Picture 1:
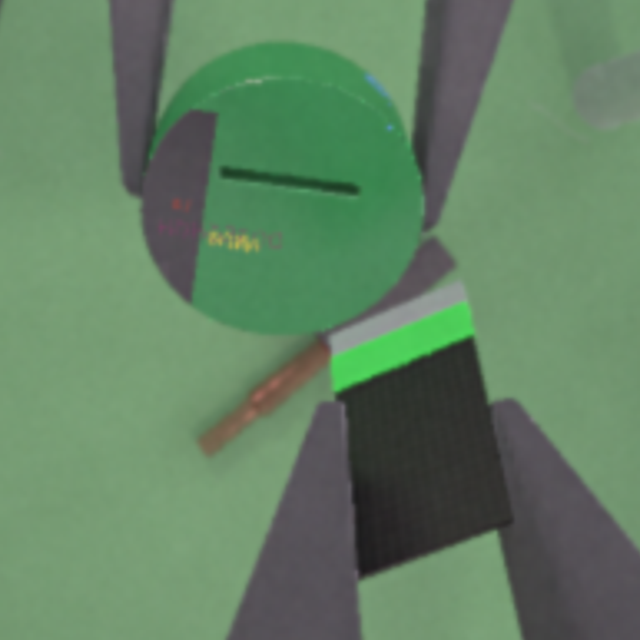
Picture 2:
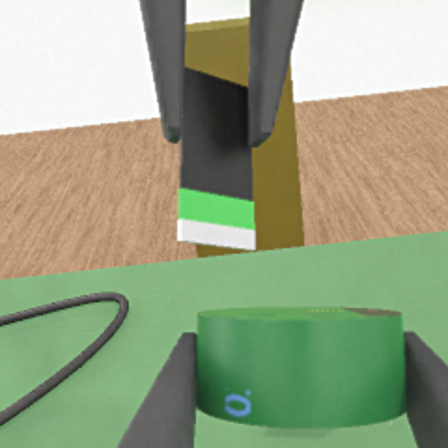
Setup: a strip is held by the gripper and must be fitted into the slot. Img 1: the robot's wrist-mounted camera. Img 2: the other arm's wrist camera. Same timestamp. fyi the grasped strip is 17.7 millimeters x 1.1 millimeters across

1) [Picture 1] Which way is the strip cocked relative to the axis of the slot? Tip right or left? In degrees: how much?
2° right
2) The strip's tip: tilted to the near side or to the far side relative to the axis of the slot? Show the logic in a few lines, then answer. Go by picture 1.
Tip at (396, 311)
30 mm back along its center line: (422, 502)
If it were straight, that would be at (429, 467)
The difference has a component of 35.5 px to the far side
At about 8.34 px/mm, that's 35.5 / 8.34 = 4.3 mm
Its rear end leans asin(4.3 / 30) = 8° that way, so its tip points to the near side
=> Near side
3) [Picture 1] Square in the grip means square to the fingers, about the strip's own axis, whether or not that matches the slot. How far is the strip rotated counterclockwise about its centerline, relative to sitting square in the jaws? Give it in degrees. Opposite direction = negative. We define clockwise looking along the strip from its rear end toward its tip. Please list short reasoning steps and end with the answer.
Across its tip, its midline runs from (332, 338) to (462, 283)
Square in the fingers, that would run from (324, 312) to (468, 310)
So it's rolled about 28° counterclockwise
=> 28
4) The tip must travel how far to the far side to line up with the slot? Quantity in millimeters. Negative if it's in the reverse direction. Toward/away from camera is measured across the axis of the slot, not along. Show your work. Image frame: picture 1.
Picture 1: tip at (396, 311), slot at (290, 182)
Picture 2: tip at (217, 245), slot at (298, 313)
Let g be the gap along the axis, d the offset away from picture 1's camera, and s the offset to the right in picture 1
s ≈ 11.1 mm
In picture 1 it looks 16.3 mm out along the axis: 0.4 g + 0.91 d - 0.09 s = 16.3
In picture 2 it looks 12.8 mm out along the axis: 1.0 g + 0.06 d - 0.02 s = 12.8
Solving: g = 12.2 mm, d = 13.6 mm
=> -13.6
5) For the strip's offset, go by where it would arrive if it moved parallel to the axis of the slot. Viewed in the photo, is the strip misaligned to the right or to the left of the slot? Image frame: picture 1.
Right
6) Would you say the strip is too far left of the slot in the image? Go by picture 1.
No
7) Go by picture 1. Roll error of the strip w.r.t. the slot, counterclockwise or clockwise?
Counterclockwise
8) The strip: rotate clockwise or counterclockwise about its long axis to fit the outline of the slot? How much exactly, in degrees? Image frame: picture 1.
37° clockwise
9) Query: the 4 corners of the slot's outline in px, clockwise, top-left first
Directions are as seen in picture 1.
(220, 167), (360, 186), (358, 197), (219, 178)
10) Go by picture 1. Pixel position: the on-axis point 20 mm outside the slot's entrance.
(293, 254)
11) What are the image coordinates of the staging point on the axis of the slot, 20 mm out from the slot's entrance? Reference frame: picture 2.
(296, 200)
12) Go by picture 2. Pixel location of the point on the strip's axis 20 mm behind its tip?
(217, 149)
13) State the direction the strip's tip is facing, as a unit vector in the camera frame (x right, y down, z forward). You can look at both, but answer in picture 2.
[0.01, 0.95, -0.31]
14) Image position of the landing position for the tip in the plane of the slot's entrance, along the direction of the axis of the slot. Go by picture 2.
(217, 310)
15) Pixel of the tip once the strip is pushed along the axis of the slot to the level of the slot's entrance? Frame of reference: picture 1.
(386, 263)
